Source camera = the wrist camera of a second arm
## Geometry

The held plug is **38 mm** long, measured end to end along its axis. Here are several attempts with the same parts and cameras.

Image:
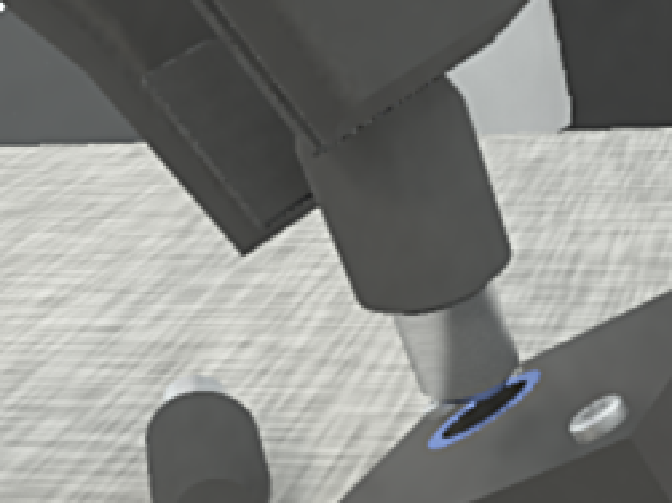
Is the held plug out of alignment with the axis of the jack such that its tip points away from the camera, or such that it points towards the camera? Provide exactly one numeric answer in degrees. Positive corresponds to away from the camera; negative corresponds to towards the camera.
18

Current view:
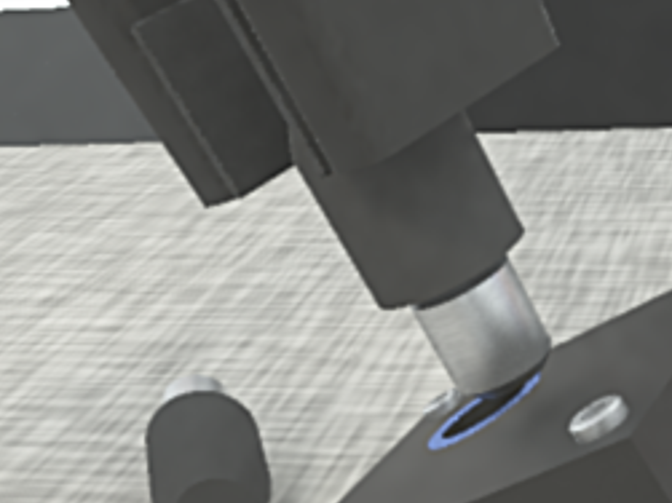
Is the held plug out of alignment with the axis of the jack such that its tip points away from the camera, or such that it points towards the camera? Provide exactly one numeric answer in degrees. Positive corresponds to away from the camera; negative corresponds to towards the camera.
8

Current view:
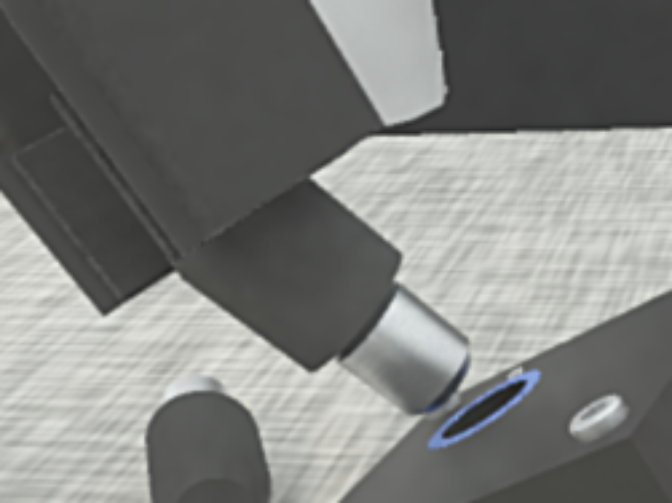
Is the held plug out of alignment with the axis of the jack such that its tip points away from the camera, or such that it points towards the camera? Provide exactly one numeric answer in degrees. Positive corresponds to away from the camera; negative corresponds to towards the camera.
8

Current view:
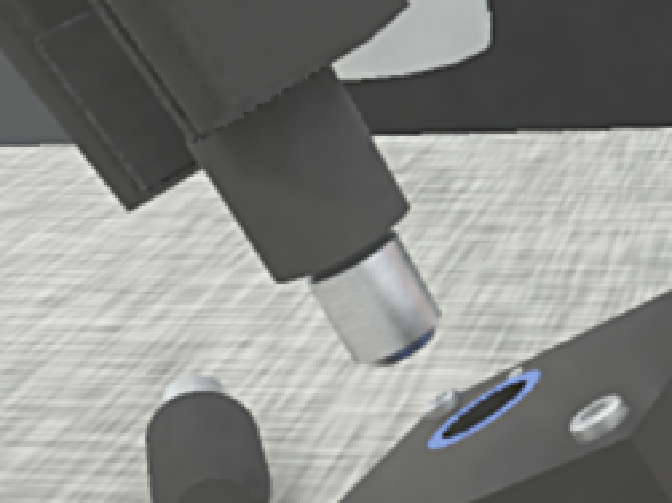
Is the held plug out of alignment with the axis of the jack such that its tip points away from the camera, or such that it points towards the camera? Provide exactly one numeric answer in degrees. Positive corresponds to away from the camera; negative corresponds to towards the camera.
9

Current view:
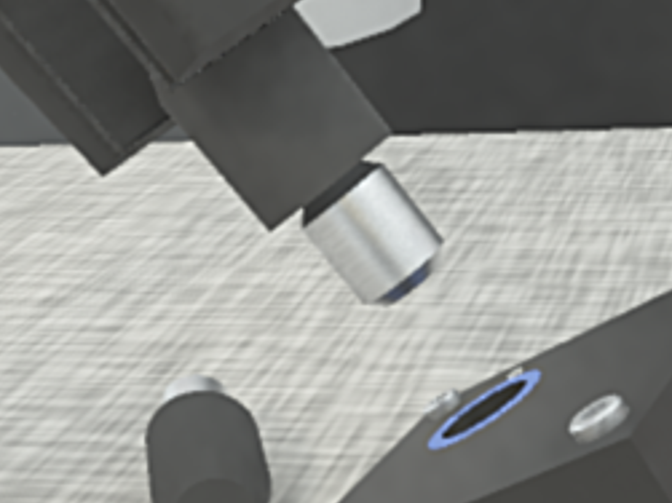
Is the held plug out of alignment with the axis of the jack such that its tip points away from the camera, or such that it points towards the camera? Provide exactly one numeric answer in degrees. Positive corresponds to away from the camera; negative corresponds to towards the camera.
2
